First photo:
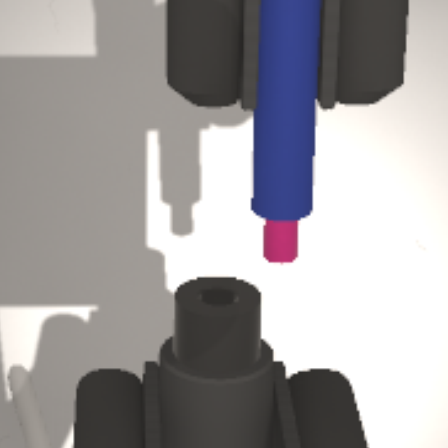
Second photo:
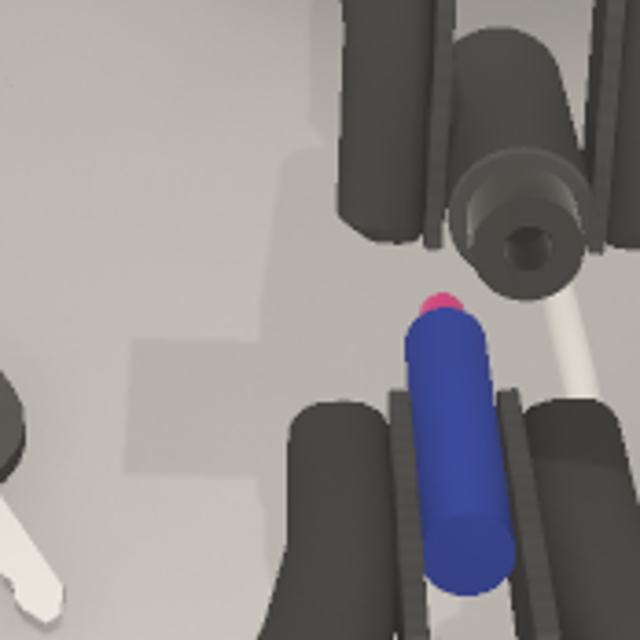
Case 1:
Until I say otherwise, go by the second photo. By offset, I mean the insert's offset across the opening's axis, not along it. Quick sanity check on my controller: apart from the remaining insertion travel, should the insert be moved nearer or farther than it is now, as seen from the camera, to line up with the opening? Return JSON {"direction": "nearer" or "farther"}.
{"direction": "nearer"}
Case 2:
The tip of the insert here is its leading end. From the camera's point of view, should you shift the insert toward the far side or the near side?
The near side
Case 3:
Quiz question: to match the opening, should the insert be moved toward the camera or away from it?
Toward it
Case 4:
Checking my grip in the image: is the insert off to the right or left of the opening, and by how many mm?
Left, 7.3 mm
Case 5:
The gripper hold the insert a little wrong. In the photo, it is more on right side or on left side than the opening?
Left side
